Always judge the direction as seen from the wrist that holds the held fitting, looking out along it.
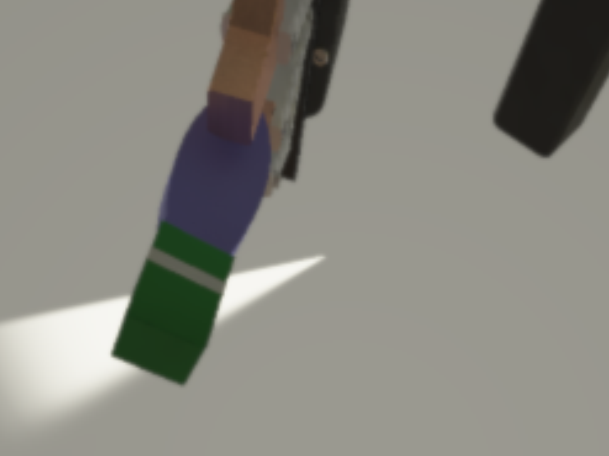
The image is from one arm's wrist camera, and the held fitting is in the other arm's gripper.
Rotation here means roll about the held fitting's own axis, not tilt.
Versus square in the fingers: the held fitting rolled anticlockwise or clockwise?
anticlockwise
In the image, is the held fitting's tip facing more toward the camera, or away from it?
toward
